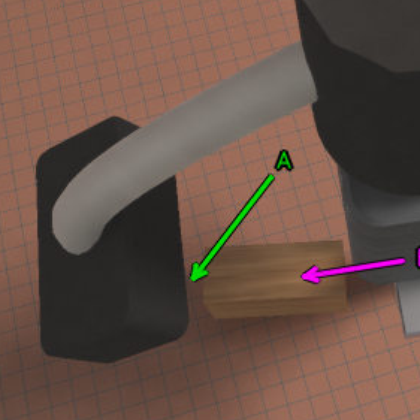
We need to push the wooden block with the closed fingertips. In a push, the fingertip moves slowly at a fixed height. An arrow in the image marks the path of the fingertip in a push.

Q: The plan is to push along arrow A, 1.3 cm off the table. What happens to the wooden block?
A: It slides, and turns counterclockwise by about 25° (seen from above).
